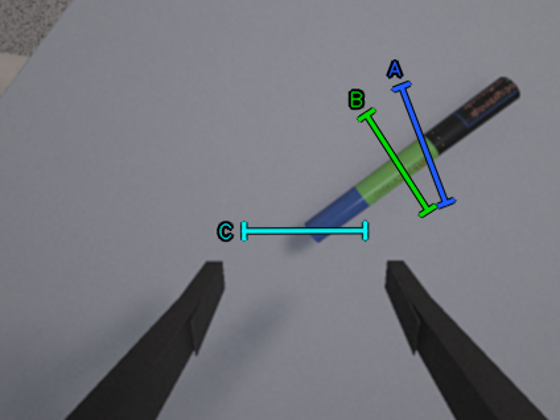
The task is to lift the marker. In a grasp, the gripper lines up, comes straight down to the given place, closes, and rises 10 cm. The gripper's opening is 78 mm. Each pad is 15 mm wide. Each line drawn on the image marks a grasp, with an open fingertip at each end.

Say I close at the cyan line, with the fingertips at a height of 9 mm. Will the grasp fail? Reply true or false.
true
